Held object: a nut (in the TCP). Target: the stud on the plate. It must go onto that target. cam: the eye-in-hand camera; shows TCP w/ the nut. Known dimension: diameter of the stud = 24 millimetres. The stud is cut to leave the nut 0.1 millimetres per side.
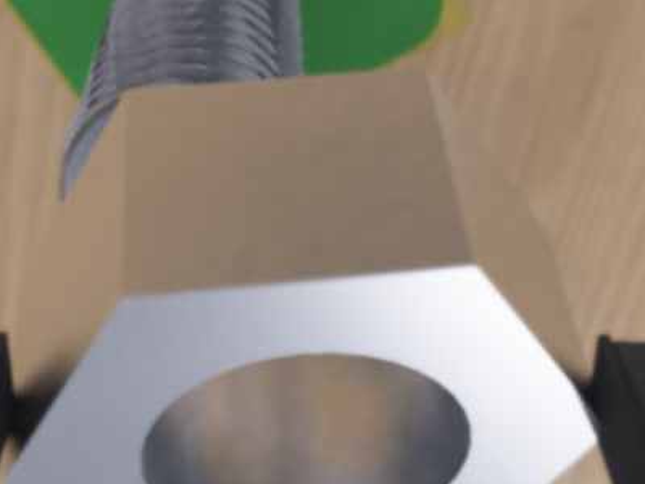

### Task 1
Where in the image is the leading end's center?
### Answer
(285, 252)
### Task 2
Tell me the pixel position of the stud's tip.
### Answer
(181, 198)
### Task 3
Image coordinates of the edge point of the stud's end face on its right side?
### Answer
(296, 206)
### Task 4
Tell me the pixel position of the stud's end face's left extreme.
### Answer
(64, 190)
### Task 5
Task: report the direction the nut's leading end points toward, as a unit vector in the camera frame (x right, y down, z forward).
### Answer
[-0.08, -0.69, 0.72]
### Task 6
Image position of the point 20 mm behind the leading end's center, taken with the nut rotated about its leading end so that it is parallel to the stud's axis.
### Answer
(286, 399)
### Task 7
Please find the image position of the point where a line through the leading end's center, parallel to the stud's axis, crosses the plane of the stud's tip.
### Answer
(285, 179)
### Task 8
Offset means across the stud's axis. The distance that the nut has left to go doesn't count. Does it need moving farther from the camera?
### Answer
Yes.
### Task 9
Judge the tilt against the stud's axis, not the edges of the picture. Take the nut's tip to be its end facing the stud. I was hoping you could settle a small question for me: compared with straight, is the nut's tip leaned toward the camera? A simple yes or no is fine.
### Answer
Yes
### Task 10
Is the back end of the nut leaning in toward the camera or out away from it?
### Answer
away
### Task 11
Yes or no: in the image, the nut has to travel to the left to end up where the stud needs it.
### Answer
Yes
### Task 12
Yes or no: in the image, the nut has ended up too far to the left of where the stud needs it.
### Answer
No
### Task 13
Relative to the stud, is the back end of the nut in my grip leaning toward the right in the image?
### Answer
Yes
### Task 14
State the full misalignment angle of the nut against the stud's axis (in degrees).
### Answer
16°
